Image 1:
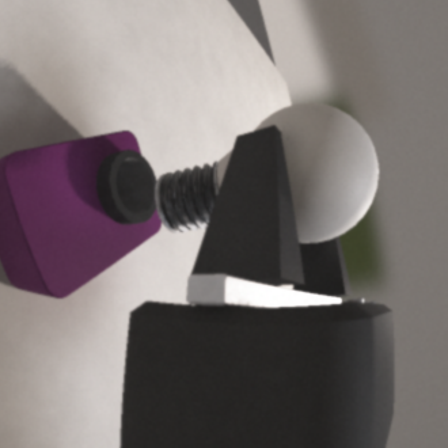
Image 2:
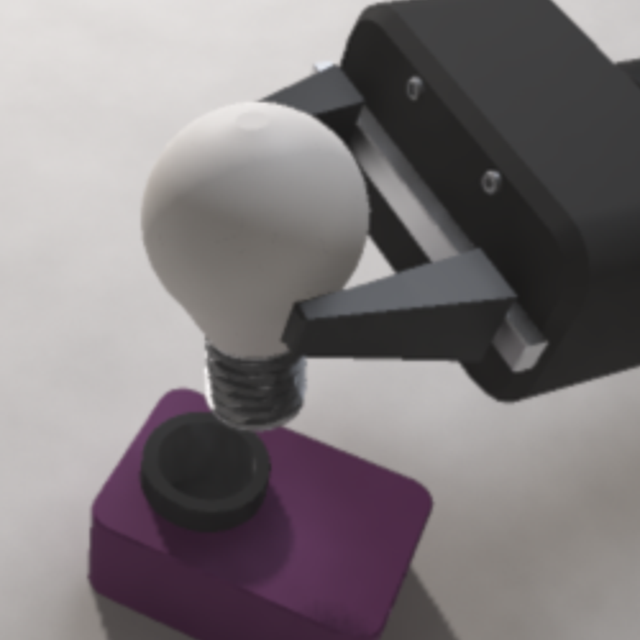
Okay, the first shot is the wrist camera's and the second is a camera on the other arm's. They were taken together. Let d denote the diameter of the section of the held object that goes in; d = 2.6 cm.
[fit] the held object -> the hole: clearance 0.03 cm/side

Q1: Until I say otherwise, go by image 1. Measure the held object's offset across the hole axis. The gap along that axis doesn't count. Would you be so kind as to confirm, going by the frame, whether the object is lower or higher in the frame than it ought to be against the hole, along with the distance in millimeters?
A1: Lower, 10.2 mm
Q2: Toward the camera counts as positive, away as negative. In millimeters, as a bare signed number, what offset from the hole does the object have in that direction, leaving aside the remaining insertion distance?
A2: 6.0
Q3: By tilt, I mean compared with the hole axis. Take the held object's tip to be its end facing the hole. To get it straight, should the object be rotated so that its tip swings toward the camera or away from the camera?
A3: Away from the camera
